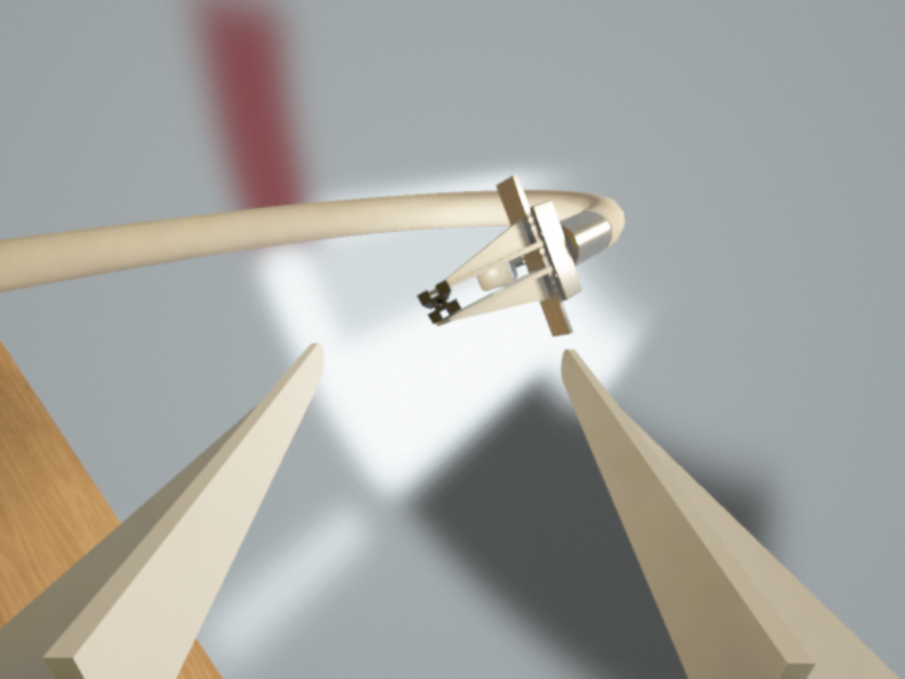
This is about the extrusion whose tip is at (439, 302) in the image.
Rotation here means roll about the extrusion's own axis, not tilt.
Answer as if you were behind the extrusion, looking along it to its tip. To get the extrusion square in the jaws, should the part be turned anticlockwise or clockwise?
Anticlockwise
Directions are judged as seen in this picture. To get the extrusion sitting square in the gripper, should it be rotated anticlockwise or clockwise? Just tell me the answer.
Clockwise
